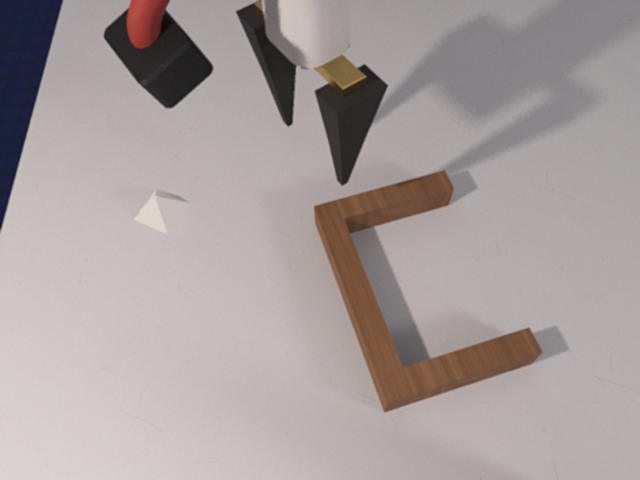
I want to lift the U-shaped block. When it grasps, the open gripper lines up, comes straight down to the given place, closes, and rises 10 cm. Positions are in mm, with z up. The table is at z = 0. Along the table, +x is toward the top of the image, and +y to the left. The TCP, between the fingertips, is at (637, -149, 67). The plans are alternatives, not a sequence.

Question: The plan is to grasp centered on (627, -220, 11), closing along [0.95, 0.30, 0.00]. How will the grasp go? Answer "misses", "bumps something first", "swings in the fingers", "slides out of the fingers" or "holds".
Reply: holds

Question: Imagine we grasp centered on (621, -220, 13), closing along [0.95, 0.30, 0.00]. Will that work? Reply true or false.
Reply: true

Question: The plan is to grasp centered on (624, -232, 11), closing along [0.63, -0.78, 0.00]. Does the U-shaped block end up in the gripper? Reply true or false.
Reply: false

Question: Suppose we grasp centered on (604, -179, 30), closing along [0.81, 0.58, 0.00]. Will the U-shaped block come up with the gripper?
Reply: No

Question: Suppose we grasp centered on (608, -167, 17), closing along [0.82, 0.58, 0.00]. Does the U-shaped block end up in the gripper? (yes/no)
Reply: yes

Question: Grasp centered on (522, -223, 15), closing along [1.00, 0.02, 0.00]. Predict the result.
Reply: A finger hits the U-shaped block on the way in.
